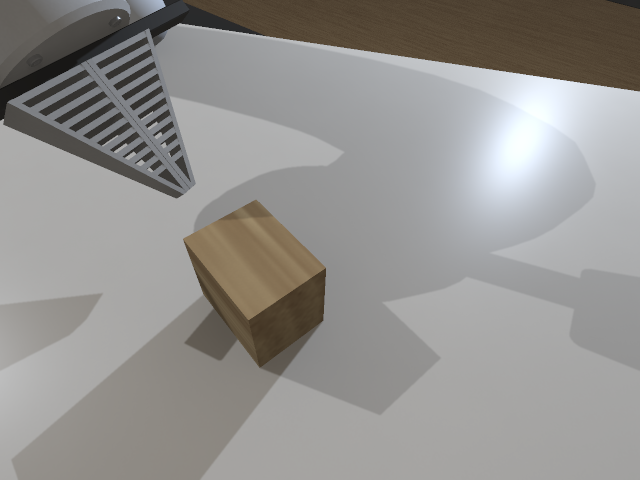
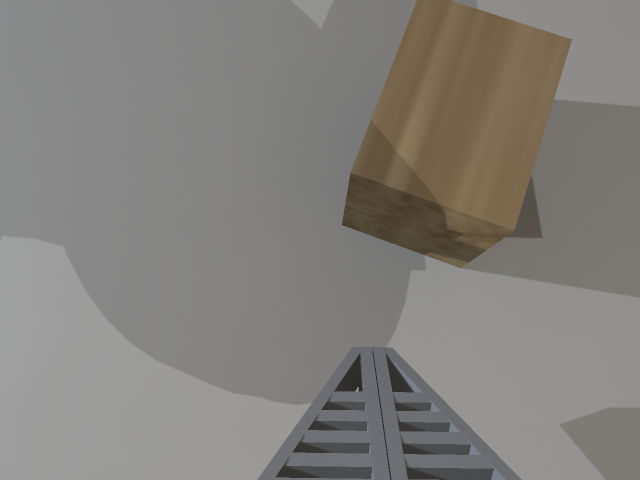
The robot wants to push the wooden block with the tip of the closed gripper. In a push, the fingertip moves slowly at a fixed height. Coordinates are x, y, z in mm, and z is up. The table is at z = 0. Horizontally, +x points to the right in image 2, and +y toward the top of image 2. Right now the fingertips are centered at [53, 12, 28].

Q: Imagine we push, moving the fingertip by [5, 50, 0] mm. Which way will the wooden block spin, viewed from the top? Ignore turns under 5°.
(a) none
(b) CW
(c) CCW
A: b
